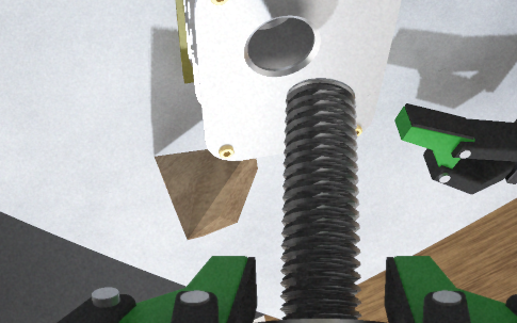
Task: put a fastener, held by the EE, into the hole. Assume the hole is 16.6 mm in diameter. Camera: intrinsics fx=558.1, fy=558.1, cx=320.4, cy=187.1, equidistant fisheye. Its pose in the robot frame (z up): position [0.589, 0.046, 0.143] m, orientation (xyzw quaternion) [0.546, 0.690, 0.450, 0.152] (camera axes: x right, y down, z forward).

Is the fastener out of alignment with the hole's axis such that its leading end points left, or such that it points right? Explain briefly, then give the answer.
Leading end at (320, 95)
30 mm back along its center line: (320, 223)
If it were straight, that would be at (364, 203)
The difference has a component of 48.9 px left
At about 5.09 px/mm, that's 48.9 / 5.09 = 9.6 mm
Its tail end leans asin(9.6 / 30) = 19° that way, so its leading end points right
=> Right
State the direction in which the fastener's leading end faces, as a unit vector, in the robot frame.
[-0.31, 0.17, -0.94]
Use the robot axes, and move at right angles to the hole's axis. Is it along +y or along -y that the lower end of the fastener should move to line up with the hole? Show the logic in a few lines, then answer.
Move right ≈ -4.1 mm, along [-0.59, 0.81, 0.00]
Move to the far side ≈ -3.1 mm, along [0.81, 0.59, 0.00]
y: -4.1 × 0.81 + -3.1 × 0.59 = -5.1 mm
=> -y
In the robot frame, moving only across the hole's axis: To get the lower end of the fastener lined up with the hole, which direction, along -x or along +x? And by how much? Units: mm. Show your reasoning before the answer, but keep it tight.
Move right ≈ -4.1 mm, along [-0.59, 0.81, 0.00]
Move to the far side ≈ -3.1 mm, along [0.81, 0.59, 0.00]
x: -4.1 × -0.59 + -3.1 × 0.81 = -0.1 mm
=> -x, 0.1 mm
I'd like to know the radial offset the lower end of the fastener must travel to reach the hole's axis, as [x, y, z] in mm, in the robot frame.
[-0.1, -5.2, 0.0]
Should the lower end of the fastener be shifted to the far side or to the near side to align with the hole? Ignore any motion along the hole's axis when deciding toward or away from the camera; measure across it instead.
Near side
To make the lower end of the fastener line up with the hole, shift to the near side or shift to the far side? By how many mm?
Near side, 3.1 mm
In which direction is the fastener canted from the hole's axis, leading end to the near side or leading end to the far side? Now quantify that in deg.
Near side, 9 deg
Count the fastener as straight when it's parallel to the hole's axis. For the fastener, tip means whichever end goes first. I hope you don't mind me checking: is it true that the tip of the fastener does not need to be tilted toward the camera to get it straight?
Yes
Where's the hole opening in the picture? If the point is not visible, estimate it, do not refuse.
(282, 47)
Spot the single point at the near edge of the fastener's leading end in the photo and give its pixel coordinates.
(312, 78)
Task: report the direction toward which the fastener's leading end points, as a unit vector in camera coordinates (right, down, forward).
[0.00, -0.93, 0.38]
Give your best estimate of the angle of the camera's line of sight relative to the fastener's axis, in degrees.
58 deg
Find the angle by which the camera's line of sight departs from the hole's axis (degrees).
42 deg
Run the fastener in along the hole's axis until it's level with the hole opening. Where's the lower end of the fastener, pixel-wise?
(302, 50)
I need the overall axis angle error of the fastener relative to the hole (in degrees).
21 deg
